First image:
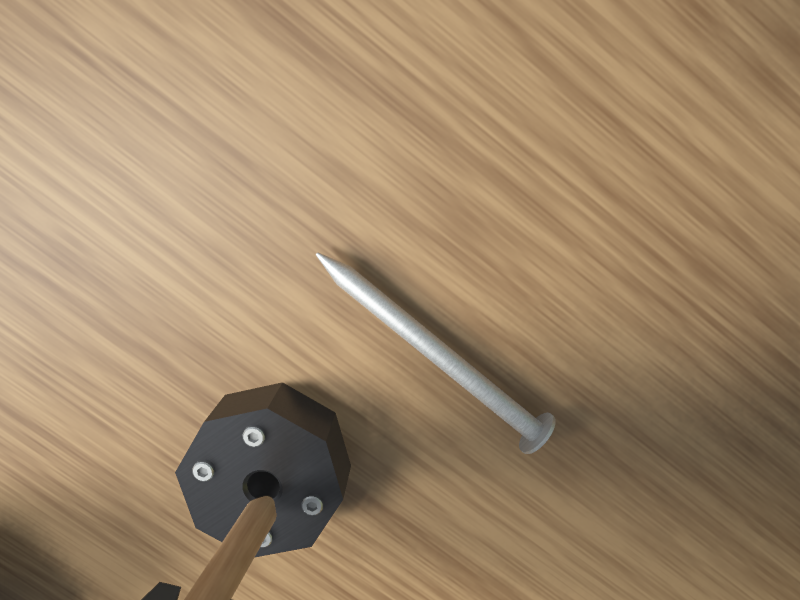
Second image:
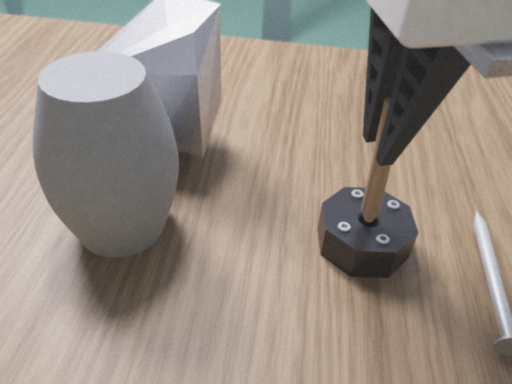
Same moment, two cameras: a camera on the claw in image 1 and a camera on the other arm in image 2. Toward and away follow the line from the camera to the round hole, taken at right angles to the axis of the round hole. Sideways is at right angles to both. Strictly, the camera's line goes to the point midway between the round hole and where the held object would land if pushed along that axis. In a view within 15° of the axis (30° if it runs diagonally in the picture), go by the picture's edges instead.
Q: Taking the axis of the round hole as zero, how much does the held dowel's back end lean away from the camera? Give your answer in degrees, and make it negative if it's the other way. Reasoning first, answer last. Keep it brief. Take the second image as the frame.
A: Leading end at (368, 219)
20 mm back along its center line: (376, 183)
If it were straight, that would be at (377, 185)
The difference has a component of 2.2 px away from the camera
At about 1.46 px/mm, that's 2.2 / 1.46 = 1.5 mm
Its back end leans asin(1.5 / 20) = 4° that way, so its leading end points towards the camera
Answer: +4
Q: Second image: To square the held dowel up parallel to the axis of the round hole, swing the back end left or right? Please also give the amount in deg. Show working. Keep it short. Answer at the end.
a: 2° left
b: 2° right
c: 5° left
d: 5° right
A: Leading end at (368, 219)
20 mm back along its center line: (376, 183)
If it were straight, that would be at (377, 185)
The difference has a component of 1.9 px left
At about 2.4 px/mm, that's 1.9 / 2.4 = 0.8 mm
Its back end leans asin(0.8 / 20) = 2° that way, so its leading end points right
Answer: b
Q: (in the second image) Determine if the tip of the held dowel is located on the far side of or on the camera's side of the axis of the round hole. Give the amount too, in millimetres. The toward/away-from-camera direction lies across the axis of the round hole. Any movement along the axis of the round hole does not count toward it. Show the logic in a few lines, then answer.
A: The second image: leading end at (368, 219), round hole at (369, 218)
The first image: leading end at (267, 502), round hole at (262, 488)
Let g be the gap along the axis, d the offset away from the second image's camera, and s the offset to the right in the second image
s ≈ -0.3 mm
In the second image it looks -0.2 mm out along the axis: 0.74 g + 0.67 d = -0.2
In the first image it looks 2.8 mm across the axis (right is positive): -0.9 d + 0.44 s = 2.8
Solving: g = 2.7 mm, d = -3.3 mm
Answer: 3.3 mm to the camera's side
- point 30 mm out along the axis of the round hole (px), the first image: (227, 562)
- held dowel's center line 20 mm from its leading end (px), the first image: (239, 548)
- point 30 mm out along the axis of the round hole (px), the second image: (383, 168)
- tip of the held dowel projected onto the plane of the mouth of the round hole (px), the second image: (367, 223)
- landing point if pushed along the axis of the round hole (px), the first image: (269, 497)
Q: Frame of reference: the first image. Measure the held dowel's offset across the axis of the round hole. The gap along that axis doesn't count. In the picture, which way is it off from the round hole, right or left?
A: right
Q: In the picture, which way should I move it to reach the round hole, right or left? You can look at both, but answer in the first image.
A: left
